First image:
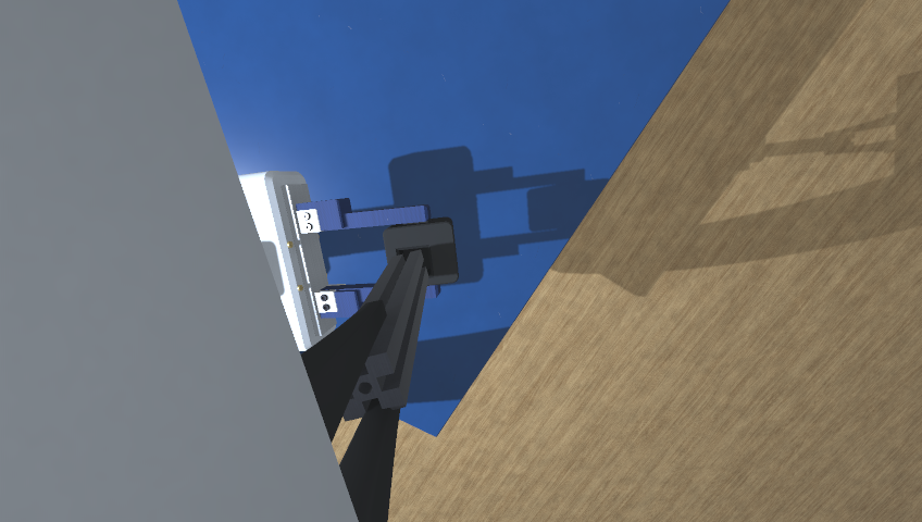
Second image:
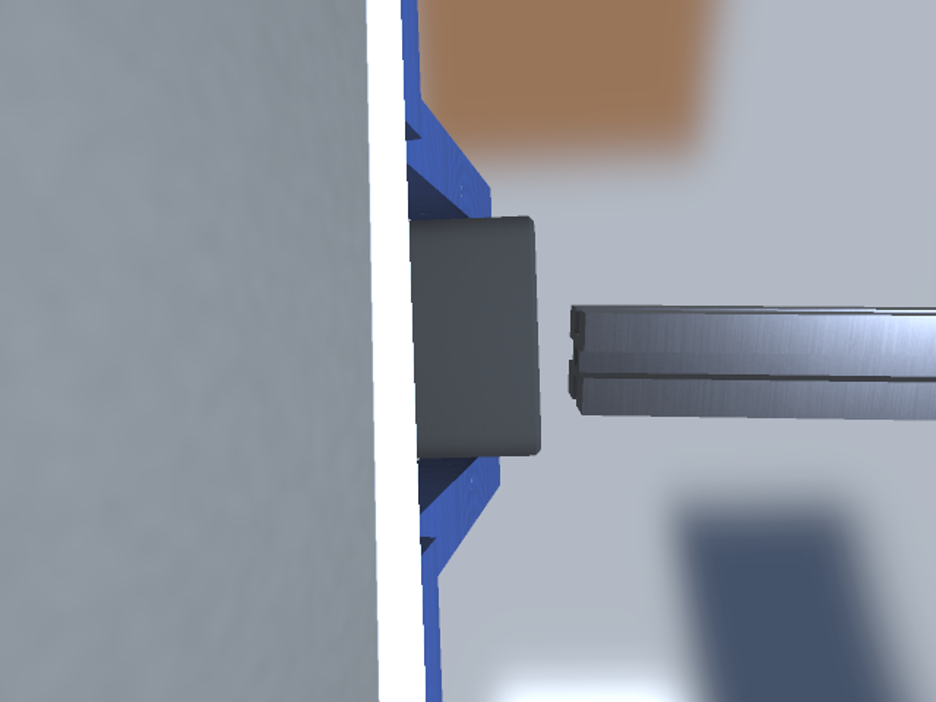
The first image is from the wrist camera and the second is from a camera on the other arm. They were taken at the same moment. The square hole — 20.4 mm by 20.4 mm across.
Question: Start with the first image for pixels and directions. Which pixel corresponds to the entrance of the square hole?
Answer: [415, 263]
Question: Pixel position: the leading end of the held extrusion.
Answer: [410, 266]
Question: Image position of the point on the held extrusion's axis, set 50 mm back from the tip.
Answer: [400, 293]
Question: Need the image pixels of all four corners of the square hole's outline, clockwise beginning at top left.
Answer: [398, 250], [427, 247], [431, 275], [403, 278]
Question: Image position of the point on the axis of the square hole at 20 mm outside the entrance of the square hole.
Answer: [412, 270]
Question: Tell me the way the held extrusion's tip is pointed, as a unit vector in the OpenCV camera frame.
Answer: [-0.04, -0.27, 0.96]
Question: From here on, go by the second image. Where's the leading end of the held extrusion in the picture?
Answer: [576, 356]
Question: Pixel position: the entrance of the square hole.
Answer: [531, 357]
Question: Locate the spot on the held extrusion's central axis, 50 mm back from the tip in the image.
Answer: [820, 358]
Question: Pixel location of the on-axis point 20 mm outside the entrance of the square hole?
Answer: [625, 354]
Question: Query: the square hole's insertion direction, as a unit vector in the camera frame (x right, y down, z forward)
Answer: [-1.00, 0.03, 0.04]
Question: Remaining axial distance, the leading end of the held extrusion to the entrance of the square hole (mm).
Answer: 9.2 mm
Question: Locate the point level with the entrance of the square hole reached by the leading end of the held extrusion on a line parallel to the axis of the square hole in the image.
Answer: [532, 357]
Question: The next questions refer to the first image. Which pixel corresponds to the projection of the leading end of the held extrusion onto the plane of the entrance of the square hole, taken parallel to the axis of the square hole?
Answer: [412, 263]
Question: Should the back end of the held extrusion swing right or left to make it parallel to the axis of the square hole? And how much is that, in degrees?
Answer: left, 0.4°
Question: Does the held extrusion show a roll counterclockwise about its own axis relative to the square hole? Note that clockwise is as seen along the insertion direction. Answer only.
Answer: yes
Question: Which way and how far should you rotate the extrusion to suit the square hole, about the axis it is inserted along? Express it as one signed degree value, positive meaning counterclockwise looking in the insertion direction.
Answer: -8.0°
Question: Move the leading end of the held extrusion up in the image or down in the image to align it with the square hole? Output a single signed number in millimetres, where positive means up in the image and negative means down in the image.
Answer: 0.3
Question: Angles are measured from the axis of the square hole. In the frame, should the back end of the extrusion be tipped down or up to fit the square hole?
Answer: up
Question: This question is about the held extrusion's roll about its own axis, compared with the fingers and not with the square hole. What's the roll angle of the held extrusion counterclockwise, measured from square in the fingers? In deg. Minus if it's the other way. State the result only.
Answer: 1.8
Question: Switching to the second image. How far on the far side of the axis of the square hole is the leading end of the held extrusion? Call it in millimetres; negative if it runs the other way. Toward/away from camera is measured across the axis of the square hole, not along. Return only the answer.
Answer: -2.1
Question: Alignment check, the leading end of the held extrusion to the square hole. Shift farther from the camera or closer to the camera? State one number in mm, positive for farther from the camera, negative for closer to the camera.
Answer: 2.1
